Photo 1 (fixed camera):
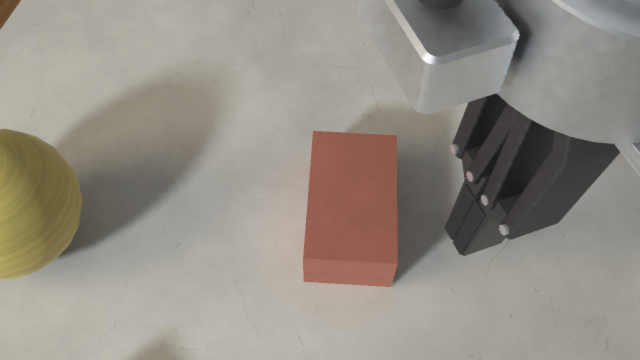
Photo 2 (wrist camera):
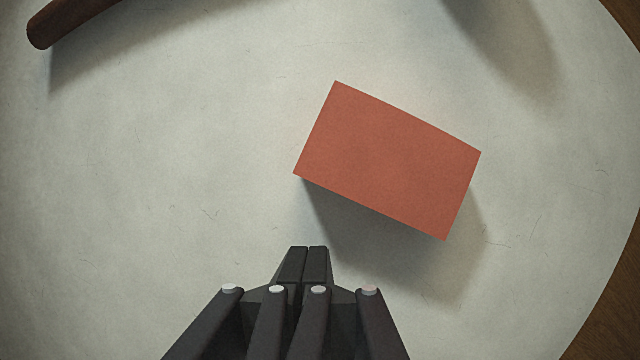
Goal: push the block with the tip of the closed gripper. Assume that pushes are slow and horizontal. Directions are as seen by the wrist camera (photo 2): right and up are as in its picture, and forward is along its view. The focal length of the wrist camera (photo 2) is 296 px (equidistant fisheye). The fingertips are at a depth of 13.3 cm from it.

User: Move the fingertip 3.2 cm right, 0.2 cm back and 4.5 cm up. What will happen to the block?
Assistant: It slides along with almost no turn.
